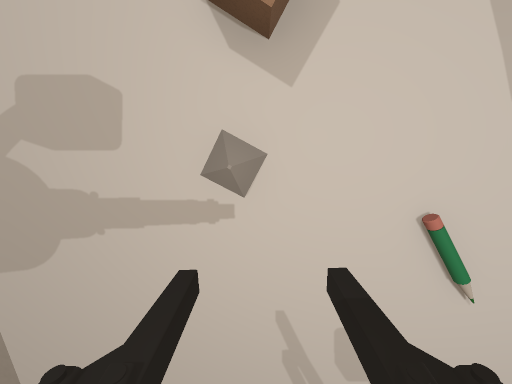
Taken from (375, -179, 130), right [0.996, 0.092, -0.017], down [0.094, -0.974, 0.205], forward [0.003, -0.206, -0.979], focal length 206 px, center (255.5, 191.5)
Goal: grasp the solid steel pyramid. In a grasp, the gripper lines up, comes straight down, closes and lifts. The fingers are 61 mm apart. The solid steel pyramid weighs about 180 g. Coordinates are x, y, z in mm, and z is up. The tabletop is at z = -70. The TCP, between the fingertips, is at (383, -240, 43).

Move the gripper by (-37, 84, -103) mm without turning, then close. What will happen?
The fingers miss it, and close on air.

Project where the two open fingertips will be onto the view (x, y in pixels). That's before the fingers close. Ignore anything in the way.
(193, 119) and (262, 117)

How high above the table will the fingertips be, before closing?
10 mm
